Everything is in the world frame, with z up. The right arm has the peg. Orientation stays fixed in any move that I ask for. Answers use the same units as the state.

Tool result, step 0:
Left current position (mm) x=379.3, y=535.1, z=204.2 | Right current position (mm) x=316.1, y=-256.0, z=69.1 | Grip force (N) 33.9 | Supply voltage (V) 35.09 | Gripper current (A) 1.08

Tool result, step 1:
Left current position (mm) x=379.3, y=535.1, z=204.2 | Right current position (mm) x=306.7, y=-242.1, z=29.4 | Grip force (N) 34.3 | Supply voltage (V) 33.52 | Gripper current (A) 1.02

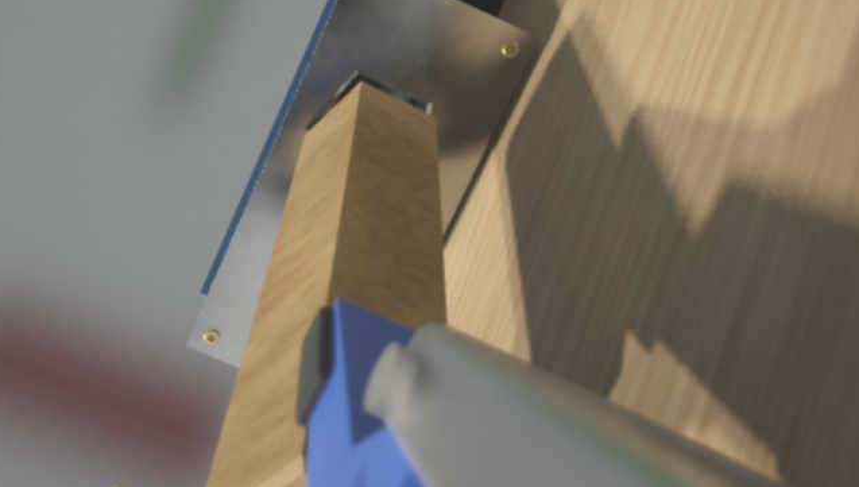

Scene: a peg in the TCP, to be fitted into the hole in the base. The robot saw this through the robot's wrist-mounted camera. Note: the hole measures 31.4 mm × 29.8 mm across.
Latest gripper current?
1.02 A
